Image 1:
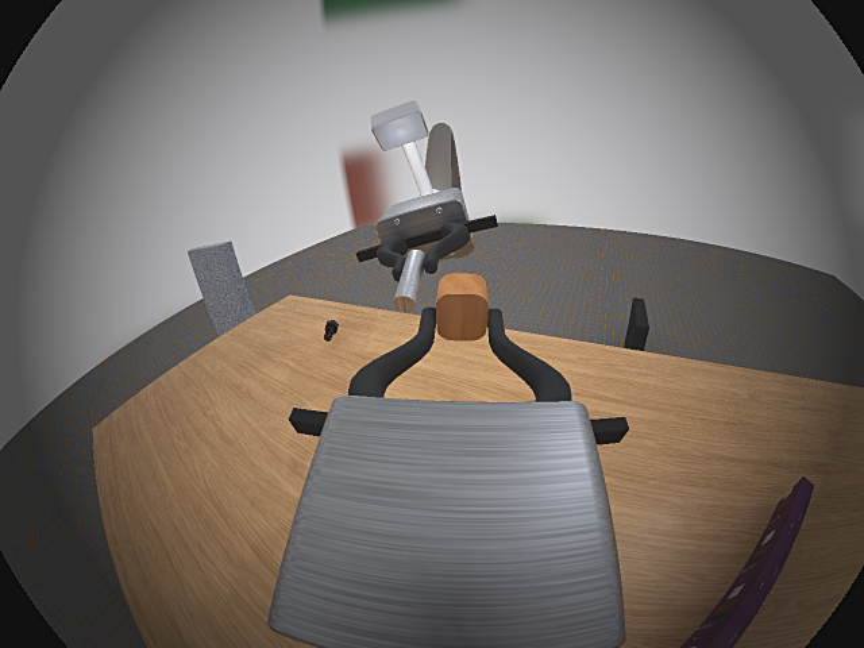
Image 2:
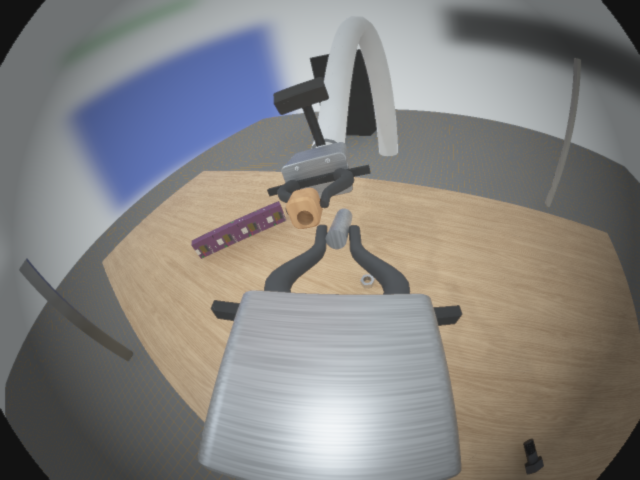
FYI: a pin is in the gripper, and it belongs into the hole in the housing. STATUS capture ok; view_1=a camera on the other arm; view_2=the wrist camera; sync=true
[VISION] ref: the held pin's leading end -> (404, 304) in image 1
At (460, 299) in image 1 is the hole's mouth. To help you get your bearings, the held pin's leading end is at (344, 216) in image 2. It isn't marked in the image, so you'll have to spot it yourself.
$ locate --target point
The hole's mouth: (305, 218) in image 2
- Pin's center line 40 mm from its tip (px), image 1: (416, 258)
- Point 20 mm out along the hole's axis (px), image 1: (460, 279)
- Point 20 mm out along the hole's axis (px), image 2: (300, 232)
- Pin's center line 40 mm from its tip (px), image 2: (336, 239)
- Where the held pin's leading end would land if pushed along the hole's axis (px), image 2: (344, 215)
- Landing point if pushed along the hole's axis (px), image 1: (403, 305)

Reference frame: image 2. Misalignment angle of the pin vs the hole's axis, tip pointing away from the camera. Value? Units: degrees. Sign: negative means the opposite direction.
8.6

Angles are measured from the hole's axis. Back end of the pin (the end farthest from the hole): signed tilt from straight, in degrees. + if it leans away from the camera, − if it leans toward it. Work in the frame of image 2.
-8.6°

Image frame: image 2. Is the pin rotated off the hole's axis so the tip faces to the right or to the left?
Right

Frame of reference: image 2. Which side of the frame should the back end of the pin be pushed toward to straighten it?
Right

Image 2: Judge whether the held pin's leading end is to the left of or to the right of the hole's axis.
Right

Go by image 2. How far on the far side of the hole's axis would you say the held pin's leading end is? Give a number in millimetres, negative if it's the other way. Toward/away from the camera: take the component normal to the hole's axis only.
-8.9
